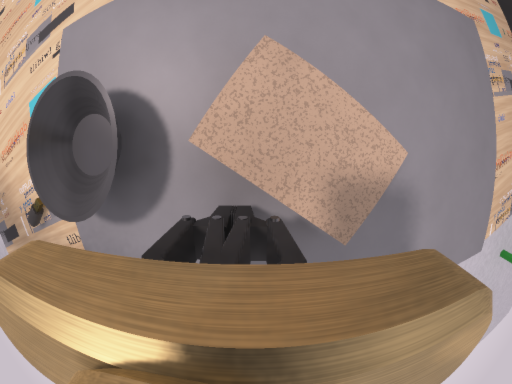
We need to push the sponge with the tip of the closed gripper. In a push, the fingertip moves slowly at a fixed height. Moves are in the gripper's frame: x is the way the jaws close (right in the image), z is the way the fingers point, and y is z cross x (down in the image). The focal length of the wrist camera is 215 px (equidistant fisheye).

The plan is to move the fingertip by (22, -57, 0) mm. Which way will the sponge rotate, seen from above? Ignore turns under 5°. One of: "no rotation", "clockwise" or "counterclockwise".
clockwise

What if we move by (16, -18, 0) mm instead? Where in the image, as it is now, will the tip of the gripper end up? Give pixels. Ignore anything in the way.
(261, 191)
